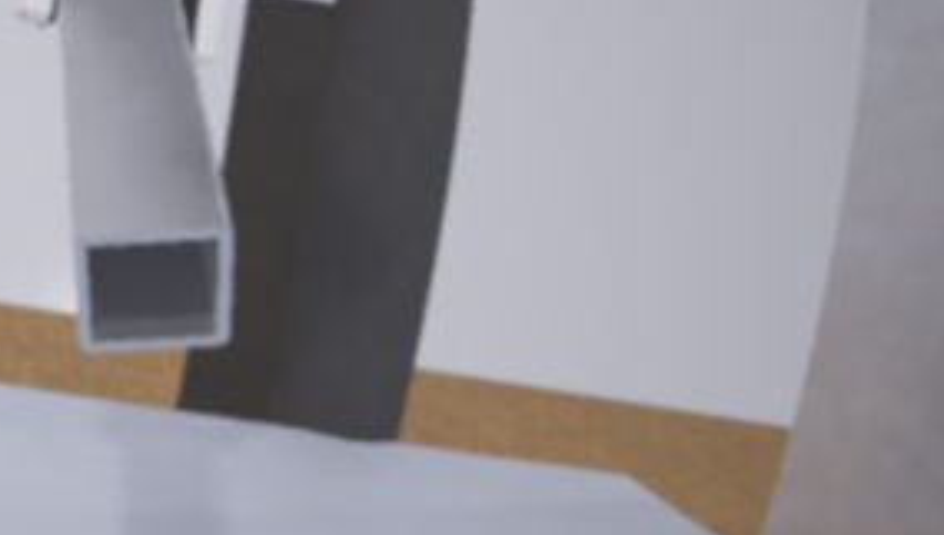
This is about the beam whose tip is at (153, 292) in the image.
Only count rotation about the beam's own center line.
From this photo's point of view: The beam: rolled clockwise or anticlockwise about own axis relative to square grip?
anticlockwise
